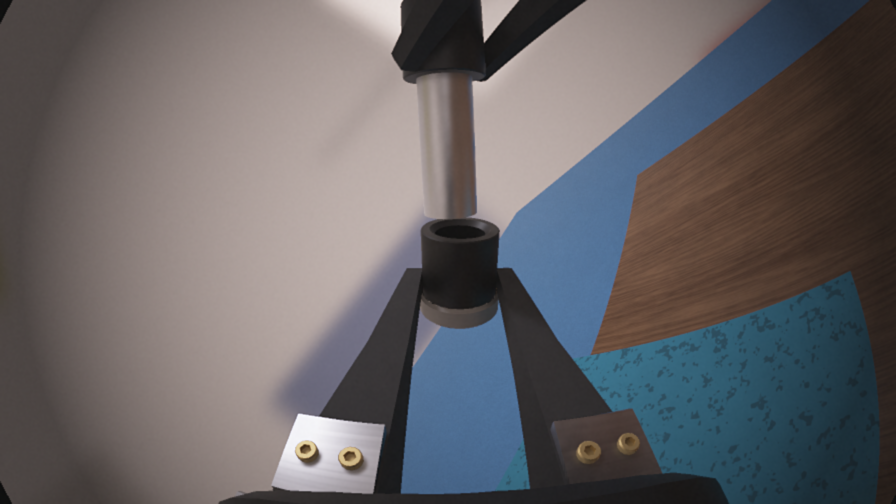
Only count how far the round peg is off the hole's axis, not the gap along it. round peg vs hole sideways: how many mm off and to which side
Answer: 3.5 mm, left

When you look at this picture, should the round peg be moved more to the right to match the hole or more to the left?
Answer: right

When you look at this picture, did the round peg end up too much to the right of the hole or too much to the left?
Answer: left

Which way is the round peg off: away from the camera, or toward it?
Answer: toward

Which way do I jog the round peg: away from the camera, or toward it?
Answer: away

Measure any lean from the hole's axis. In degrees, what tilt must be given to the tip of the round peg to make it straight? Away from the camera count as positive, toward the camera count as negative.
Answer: +2°

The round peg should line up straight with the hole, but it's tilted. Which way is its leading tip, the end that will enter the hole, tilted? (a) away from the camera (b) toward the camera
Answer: b

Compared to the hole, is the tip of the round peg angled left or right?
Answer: Right.

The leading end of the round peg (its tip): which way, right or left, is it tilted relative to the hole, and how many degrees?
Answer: Right, 3°

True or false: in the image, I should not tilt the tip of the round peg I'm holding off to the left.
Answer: False
